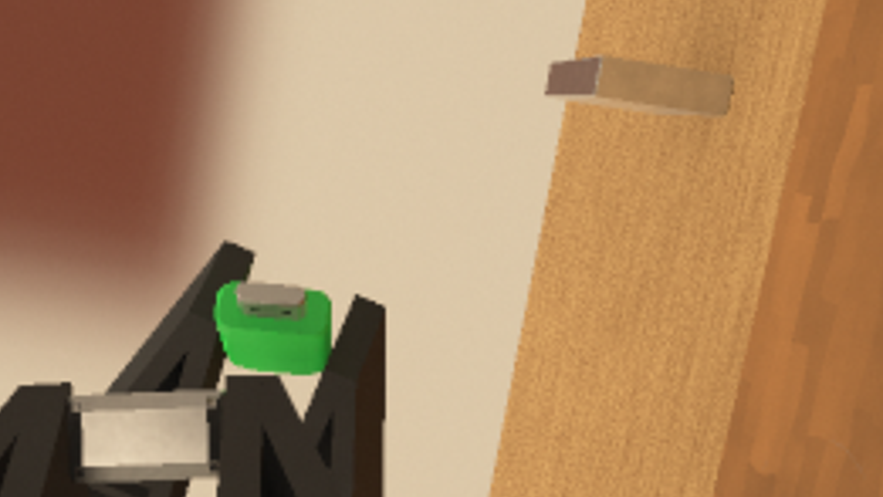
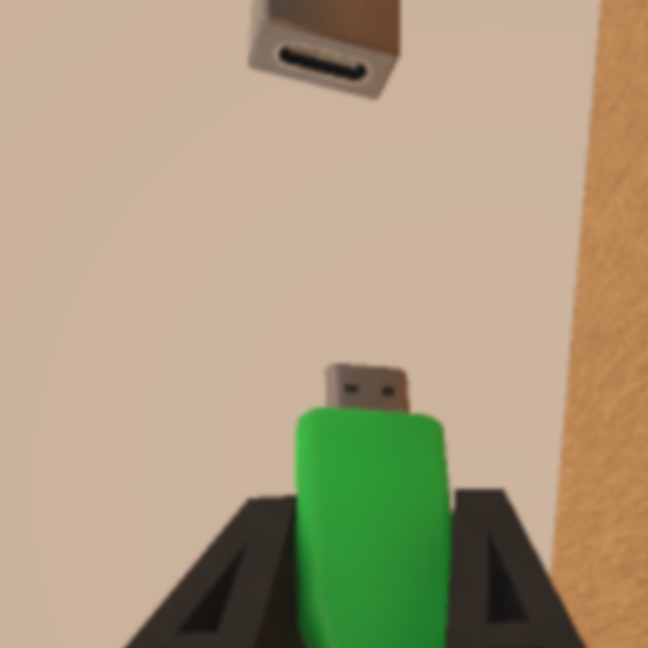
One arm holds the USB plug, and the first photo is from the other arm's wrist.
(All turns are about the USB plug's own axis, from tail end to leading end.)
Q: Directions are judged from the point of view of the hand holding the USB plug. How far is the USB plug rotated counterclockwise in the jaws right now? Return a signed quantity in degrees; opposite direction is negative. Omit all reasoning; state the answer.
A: -17
